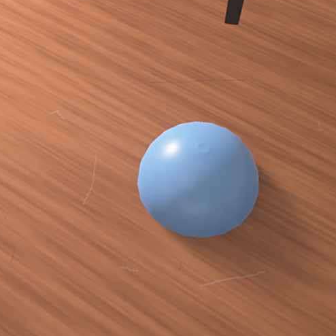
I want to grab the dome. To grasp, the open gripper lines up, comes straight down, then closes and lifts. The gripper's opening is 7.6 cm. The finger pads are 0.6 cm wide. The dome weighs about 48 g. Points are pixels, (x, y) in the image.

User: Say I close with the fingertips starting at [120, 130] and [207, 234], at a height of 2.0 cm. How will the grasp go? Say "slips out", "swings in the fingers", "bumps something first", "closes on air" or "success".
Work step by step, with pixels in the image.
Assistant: Way in: clear.
The fingers overlap it by 0.8 cm from their tips.
They meet a corner or a slope.
That's too steep for friction to hold.
Answer: slips out
